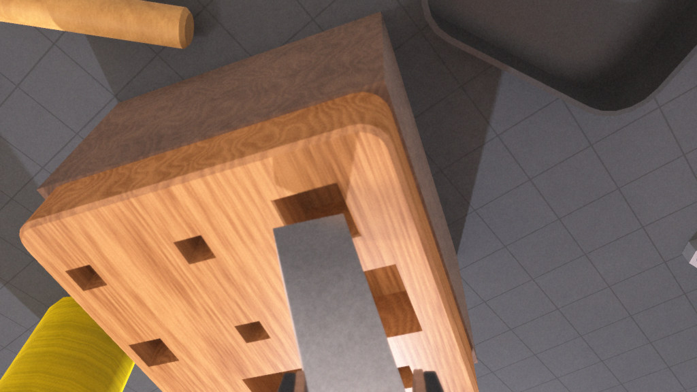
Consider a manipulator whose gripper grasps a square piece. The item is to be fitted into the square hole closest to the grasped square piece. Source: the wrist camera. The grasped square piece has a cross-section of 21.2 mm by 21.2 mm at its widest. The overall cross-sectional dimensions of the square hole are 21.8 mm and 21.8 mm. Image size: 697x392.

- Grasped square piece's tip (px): [310, 241]
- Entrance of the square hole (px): [317, 218]
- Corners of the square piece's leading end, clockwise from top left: [274, 227], [341, 213], [342, 253], [281, 267]
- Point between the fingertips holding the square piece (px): [359, 388]
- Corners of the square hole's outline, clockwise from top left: [272, 201], [336, 183], [359, 235], [299, 249]
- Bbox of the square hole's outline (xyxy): [272, 183, 359, 249]
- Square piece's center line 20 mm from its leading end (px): [325, 296]
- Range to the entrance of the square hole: 16.4 cm
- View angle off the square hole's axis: 38.9 degrees
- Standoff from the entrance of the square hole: 10.7 mm
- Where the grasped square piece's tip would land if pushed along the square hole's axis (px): [313, 219]

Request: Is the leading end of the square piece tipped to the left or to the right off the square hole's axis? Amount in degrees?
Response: Left, 19.3 degrees

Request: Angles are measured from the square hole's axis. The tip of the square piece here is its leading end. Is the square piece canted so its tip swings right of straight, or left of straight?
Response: Left

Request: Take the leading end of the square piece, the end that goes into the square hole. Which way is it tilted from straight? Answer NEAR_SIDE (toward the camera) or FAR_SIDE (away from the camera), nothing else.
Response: NEAR_SIDE

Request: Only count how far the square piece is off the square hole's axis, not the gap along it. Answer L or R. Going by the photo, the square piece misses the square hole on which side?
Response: L

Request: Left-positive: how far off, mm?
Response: 1.1 mm

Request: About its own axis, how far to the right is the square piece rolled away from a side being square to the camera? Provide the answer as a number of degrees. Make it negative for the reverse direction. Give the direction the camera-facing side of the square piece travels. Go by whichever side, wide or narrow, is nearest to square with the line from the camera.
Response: 6.0

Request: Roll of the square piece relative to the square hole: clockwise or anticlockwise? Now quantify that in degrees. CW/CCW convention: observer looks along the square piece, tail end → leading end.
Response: Clockwise, 18.1 degrees

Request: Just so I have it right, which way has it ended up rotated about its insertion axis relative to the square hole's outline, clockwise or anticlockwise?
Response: Clockwise
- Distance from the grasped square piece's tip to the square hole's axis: 1.4 mm
